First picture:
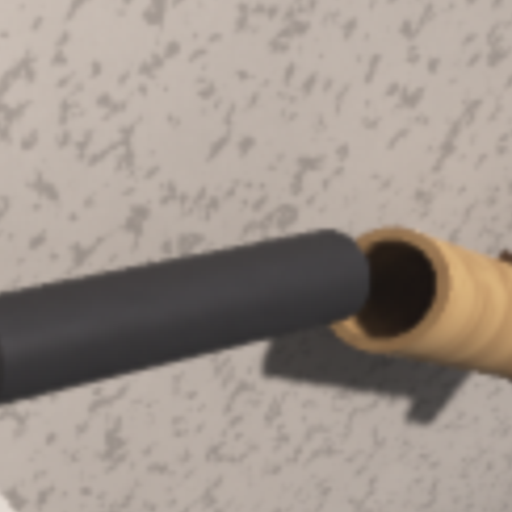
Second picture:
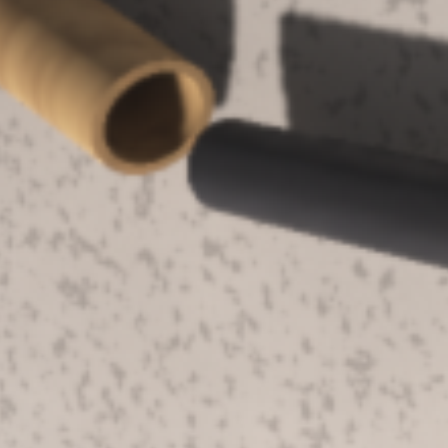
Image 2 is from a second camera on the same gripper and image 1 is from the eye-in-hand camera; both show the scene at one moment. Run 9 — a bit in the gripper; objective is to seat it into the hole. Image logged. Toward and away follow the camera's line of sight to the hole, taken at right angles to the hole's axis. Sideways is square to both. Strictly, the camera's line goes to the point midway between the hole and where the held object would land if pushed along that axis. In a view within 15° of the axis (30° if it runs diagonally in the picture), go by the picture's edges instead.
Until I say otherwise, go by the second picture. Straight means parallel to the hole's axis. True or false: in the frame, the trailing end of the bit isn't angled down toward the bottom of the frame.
True
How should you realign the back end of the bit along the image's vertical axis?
Tilt it down
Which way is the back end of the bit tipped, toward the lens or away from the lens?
Toward the lens
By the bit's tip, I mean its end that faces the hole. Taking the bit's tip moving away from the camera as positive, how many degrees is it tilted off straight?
12°
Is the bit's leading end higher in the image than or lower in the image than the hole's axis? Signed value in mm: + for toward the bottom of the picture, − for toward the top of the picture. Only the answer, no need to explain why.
-0.4
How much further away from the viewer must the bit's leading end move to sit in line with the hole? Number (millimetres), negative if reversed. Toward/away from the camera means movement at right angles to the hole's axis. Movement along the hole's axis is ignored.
-0.5
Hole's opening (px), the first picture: x=383, y=289
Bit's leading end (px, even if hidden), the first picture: x=334, y=274
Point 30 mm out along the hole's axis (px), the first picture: x=260, y=255
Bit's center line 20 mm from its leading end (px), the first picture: x=218, y=300
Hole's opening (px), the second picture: x=155, y=118
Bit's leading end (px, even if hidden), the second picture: x=222, y=163
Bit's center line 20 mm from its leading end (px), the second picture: x=341, y=191
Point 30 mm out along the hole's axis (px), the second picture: x=318, y=237
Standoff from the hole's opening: 12.0 mm
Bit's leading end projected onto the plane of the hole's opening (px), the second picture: x=159, y=118
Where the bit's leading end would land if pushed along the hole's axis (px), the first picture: x=380, y=287
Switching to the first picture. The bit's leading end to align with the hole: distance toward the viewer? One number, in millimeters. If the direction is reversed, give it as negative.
0.6
